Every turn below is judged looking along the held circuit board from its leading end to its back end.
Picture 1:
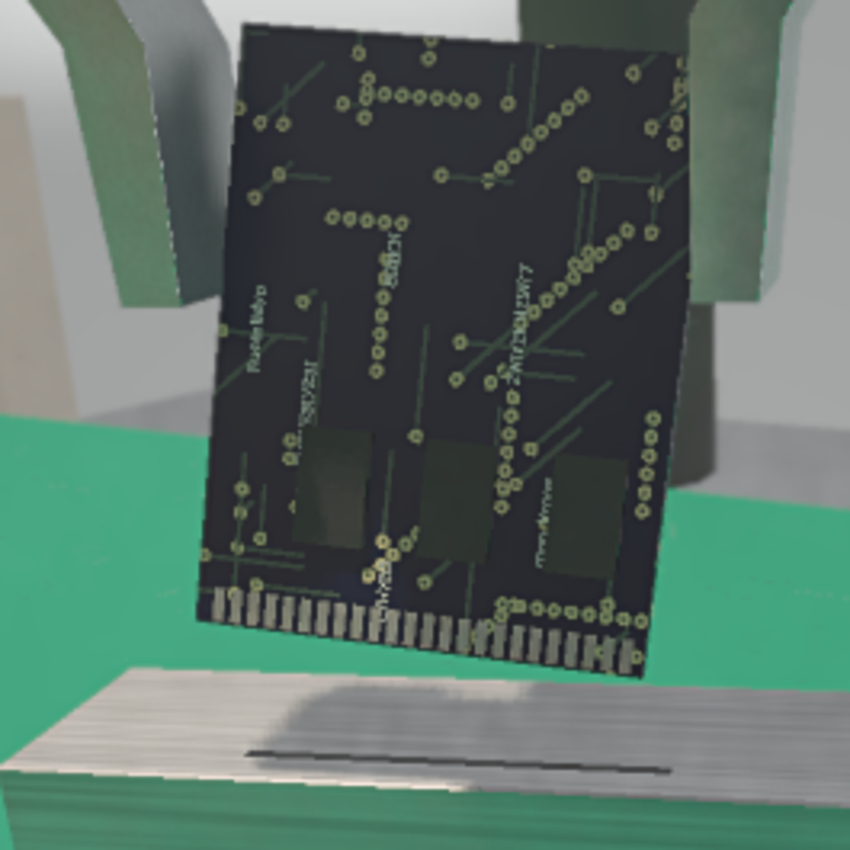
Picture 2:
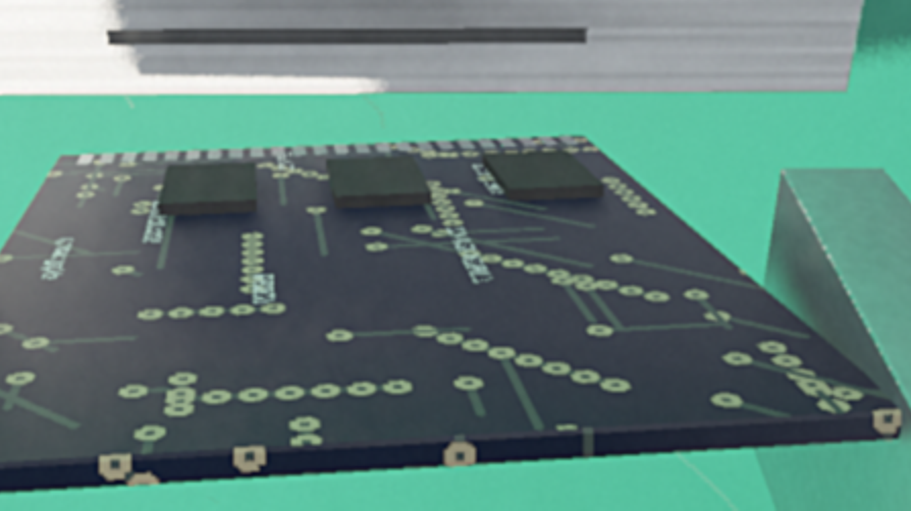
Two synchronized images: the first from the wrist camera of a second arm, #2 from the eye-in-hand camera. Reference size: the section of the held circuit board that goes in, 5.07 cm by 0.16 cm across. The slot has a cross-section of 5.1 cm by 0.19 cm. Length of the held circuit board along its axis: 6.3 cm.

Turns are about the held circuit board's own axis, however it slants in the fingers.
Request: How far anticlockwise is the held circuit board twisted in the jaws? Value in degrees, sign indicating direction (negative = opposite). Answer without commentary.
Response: -1
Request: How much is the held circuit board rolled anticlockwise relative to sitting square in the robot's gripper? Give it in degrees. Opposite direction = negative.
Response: -1
